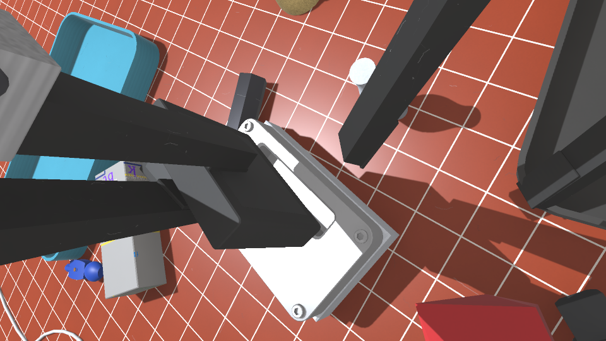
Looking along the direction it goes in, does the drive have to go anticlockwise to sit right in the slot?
Yes
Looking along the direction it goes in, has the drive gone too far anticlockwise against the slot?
No
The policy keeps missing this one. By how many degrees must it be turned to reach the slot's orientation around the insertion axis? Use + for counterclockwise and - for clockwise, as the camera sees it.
6°
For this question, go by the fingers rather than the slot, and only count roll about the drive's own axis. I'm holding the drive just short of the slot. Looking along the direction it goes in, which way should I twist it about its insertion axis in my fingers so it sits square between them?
Counterclockwise
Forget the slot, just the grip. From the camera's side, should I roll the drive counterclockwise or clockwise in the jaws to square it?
counterclockwise
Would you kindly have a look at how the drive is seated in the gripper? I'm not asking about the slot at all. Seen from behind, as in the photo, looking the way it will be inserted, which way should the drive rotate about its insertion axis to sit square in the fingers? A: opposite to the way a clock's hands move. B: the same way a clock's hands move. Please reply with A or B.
A
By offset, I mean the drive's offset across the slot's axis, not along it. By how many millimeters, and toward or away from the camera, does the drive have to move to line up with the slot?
10.5 mm away from the camera.
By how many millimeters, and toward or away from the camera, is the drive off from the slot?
10.5 mm toward the camera.
